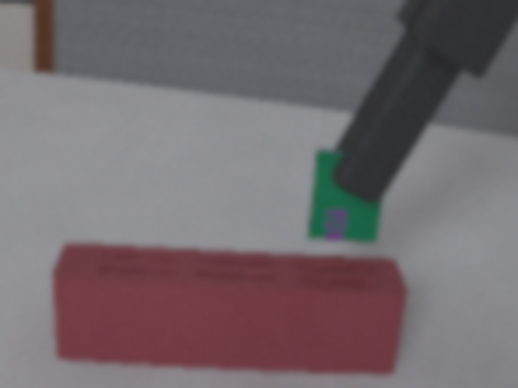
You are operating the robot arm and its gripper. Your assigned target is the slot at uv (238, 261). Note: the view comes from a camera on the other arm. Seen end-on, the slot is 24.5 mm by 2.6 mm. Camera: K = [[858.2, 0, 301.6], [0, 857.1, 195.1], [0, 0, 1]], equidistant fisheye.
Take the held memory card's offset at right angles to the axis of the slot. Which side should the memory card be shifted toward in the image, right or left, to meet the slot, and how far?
Left, 33.6 mm

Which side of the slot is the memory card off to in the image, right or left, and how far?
Right, 33.6 mm

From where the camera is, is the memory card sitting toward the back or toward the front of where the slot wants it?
back
